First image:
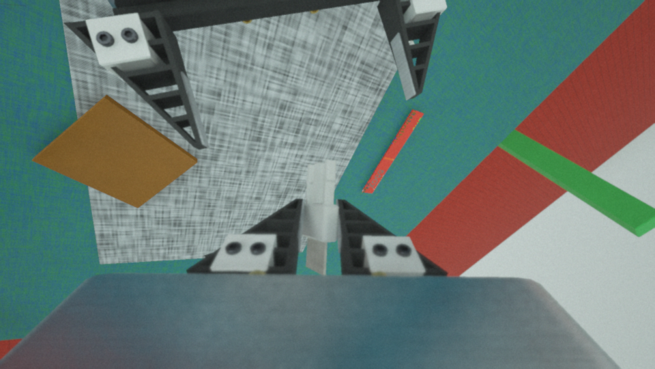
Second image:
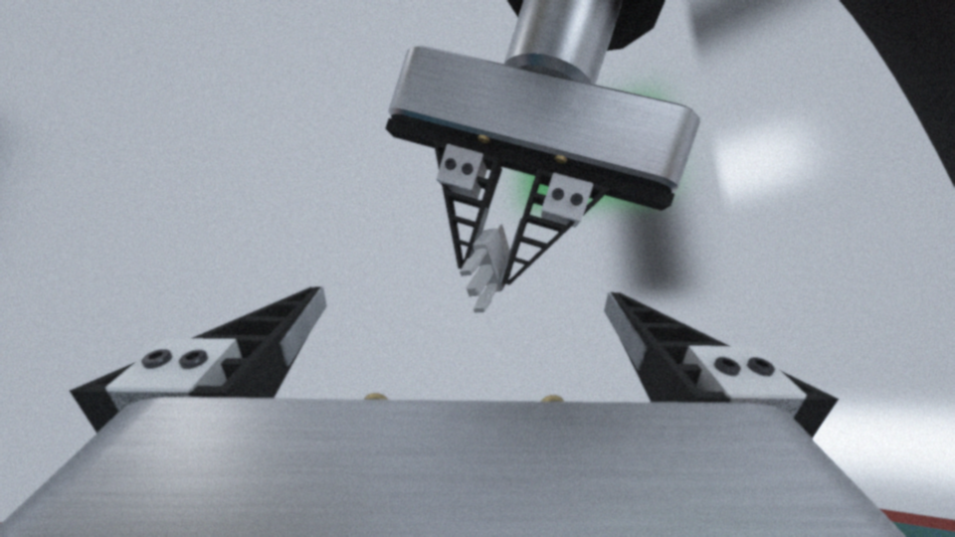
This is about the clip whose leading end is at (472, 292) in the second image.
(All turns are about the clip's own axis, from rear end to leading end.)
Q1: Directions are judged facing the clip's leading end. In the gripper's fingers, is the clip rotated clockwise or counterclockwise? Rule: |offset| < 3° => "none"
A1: counterclockwise
